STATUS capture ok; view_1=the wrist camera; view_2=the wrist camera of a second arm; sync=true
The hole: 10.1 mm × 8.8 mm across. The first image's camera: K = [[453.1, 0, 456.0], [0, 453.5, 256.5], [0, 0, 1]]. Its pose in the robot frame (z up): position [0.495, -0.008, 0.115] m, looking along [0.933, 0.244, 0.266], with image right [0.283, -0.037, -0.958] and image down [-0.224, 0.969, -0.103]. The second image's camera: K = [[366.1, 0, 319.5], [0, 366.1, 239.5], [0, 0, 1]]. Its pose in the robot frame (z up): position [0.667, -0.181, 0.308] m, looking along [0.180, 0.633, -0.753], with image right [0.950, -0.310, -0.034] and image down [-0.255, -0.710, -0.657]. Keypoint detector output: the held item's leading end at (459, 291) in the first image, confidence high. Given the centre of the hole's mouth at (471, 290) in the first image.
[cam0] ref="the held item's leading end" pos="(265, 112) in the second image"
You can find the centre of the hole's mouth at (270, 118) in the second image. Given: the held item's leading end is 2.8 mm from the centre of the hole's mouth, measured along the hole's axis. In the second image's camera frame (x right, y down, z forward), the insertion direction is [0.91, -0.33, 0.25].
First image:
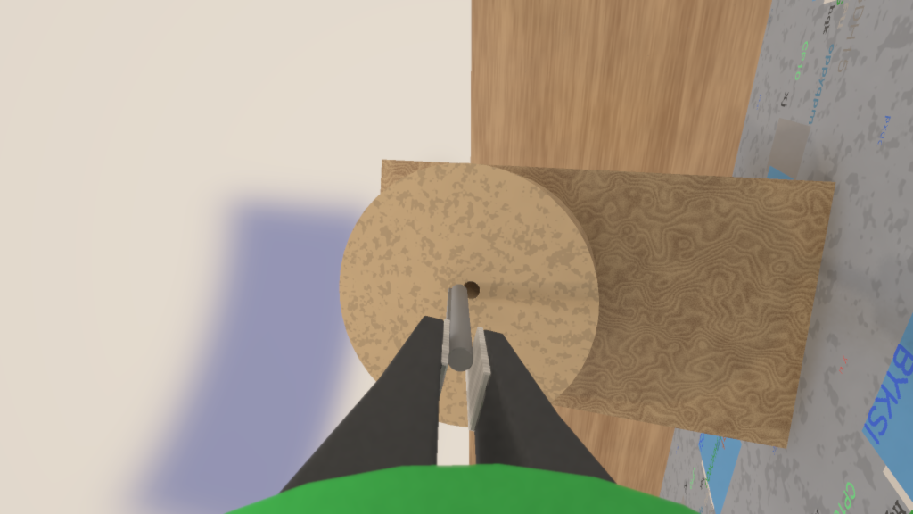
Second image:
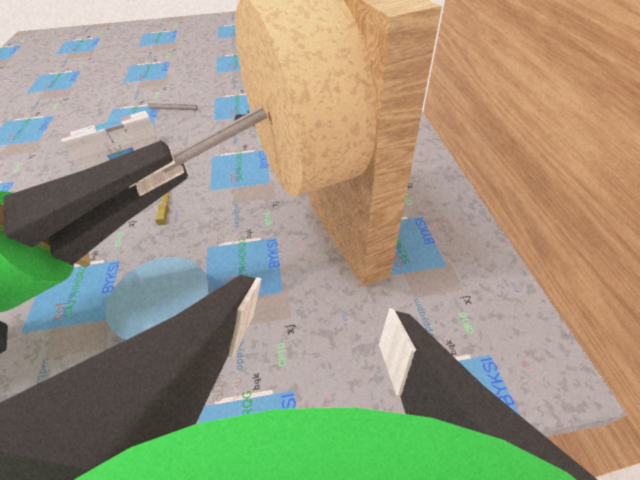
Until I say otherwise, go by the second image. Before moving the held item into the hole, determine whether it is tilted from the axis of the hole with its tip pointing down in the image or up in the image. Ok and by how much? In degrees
up, 13°

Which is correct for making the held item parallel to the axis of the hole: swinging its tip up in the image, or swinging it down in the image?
down

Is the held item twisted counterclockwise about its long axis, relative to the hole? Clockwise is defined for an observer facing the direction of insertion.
no

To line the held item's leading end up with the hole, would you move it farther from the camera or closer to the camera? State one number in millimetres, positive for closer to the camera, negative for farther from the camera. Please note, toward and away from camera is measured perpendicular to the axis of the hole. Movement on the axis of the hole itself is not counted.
-1.8

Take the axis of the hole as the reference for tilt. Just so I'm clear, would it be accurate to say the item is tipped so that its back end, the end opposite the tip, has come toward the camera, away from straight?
No

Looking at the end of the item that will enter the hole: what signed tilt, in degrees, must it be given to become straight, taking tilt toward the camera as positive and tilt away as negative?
-10°

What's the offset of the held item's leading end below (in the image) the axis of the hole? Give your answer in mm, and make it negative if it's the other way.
-5.1

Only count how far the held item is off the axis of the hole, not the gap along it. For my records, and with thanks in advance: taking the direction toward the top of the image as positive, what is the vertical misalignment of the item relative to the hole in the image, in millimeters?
+5.1 mm
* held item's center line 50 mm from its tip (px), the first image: (459, 324)
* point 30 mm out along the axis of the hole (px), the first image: (453, 303)
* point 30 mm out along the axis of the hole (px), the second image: (230, 129)
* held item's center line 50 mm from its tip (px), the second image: (203, 145)
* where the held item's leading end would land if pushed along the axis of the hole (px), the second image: (268, 111)
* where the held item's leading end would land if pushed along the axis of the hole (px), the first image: (460, 290)

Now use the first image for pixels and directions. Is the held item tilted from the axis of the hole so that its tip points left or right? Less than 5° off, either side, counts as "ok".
left

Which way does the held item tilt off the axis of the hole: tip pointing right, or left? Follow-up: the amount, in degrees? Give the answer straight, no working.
left, 16°
